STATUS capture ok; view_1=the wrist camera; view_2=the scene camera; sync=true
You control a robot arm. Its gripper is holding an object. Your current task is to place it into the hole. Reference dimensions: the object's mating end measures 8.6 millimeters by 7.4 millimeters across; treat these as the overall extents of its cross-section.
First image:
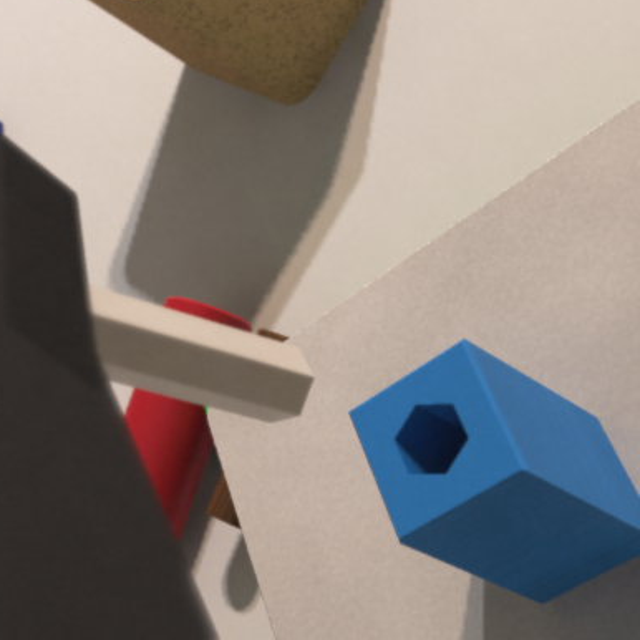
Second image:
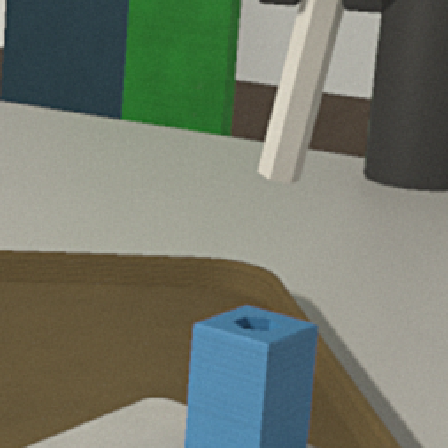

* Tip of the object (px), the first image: [284, 385]
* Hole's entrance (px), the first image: [430, 438]
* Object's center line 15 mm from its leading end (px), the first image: [174, 354]
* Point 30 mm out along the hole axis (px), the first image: [274, 359]
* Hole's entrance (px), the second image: [256, 323]
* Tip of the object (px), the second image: [278, 175]
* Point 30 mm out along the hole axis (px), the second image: [269, 177]
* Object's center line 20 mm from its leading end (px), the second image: [303, 80]
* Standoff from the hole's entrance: 29.9 mm
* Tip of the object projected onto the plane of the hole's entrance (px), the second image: [265, 320]
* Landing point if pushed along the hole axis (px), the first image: [441, 463]
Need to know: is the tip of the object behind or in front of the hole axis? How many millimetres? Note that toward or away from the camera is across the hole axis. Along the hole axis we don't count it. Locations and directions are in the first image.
In front, 2.8 mm
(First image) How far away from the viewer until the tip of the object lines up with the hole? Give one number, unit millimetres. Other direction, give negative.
2.8
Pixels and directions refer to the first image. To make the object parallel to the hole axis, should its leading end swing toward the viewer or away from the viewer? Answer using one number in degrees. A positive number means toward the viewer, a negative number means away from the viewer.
-6
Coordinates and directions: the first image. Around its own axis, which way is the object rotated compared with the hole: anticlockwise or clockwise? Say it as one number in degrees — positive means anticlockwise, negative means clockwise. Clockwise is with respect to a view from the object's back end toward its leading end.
7
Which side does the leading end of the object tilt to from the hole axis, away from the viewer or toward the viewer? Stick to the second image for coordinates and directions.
Away
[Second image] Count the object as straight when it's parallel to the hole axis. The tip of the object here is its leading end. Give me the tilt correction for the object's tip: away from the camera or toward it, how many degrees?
Toward the camera, 5°
